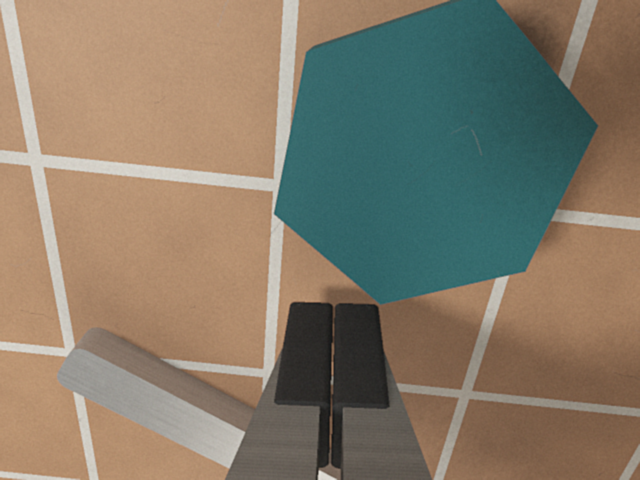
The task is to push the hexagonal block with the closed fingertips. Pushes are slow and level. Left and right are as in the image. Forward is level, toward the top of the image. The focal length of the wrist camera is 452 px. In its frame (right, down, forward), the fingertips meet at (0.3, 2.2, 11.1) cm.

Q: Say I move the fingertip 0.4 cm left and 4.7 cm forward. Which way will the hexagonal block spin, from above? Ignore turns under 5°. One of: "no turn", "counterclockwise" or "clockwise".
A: clockwise

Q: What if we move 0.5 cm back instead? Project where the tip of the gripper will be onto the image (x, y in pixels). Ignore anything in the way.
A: (333, 348)

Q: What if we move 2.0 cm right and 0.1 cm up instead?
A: (416, 337)
